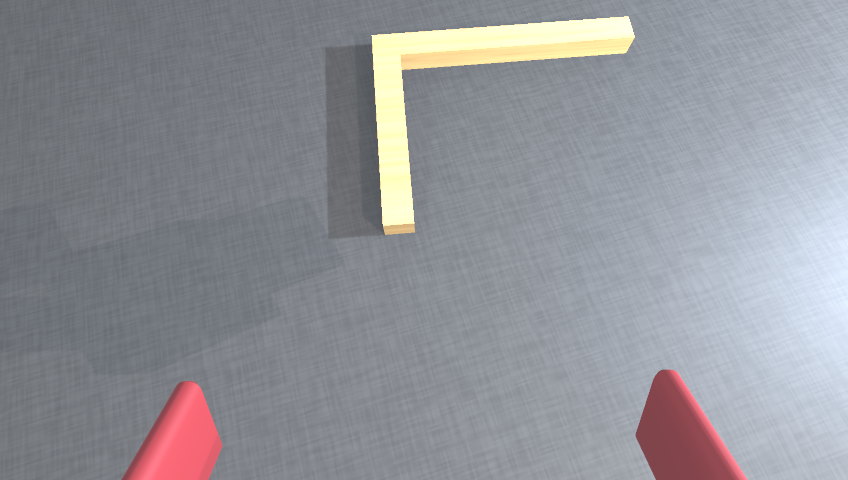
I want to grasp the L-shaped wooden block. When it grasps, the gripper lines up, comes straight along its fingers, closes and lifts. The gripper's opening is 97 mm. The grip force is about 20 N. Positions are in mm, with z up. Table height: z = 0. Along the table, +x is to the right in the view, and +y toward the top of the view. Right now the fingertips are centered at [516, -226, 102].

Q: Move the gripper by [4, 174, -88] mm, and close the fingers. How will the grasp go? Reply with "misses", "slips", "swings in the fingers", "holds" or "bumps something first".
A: holds
